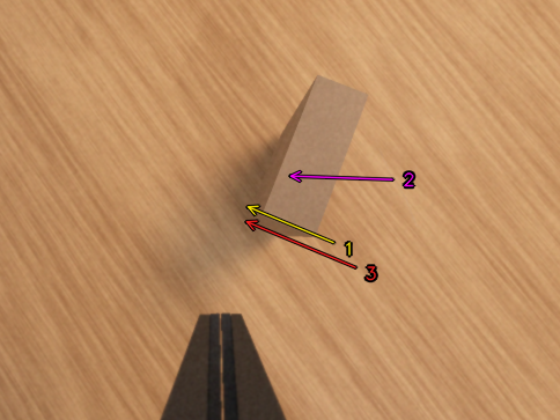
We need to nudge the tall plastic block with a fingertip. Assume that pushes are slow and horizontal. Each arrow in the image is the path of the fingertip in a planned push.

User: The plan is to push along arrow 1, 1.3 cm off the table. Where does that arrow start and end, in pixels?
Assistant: From (333, 242) to (248, 206)

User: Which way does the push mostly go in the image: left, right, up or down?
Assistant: left

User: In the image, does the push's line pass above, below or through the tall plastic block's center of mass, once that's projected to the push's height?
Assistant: Below it

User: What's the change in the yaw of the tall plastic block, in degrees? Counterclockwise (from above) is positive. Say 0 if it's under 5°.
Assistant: -44
